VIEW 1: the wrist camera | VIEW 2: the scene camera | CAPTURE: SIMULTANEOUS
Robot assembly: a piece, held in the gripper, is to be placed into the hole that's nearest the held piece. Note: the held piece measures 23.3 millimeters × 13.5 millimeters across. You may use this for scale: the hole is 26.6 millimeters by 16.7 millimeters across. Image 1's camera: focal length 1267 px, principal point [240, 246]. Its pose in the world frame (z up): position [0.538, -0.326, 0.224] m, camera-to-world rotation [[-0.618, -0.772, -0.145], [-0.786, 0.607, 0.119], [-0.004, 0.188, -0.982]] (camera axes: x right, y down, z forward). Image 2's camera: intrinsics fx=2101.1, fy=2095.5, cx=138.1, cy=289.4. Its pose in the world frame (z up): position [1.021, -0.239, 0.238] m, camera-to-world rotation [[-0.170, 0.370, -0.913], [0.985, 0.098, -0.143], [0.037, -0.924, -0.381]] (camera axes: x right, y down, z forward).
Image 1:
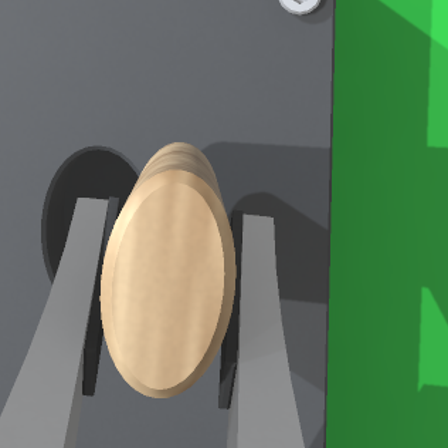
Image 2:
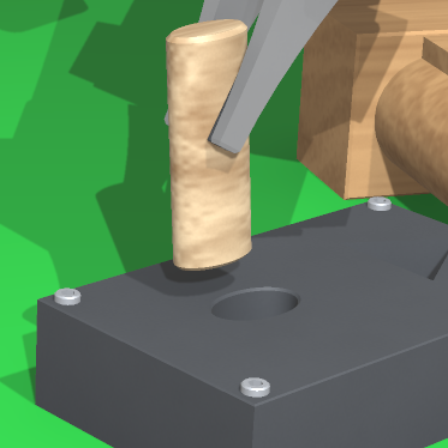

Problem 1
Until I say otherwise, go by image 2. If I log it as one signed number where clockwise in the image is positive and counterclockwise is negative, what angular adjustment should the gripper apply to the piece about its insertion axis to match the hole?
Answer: -5.8°

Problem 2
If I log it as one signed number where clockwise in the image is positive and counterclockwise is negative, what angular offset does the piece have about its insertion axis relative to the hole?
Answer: 5.8°

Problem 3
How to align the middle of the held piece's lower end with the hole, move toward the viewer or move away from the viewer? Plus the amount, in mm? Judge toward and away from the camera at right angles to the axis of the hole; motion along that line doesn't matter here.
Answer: 5.8 mm toward

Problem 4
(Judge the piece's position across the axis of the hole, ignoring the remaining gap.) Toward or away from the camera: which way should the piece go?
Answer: Toward the camera

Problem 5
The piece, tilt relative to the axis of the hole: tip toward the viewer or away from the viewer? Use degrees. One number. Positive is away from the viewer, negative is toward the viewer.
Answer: 0.8

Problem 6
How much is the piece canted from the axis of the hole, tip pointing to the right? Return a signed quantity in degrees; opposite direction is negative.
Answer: 4.3

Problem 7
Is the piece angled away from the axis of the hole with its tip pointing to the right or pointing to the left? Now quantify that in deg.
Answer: 4.3 degrees right

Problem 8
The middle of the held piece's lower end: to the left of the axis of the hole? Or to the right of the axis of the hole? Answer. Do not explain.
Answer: left
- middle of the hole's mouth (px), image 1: [99, 235]
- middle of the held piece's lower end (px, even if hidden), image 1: [174, 220]
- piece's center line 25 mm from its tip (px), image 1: [172, 241]
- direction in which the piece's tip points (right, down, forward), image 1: [-0.04, -0.13, 0.99]
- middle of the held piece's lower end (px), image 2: [212, 259]
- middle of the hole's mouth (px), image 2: [255, 303]
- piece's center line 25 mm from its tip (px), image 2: [210, 167]
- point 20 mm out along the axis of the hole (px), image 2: [259, 230]
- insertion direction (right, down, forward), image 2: [-0.04, 0.92, 0.38]
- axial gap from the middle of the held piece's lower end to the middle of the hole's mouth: 9.3 mm
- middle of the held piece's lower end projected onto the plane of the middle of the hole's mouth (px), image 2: [210, 292]
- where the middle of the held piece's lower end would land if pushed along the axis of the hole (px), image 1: [178, 210]
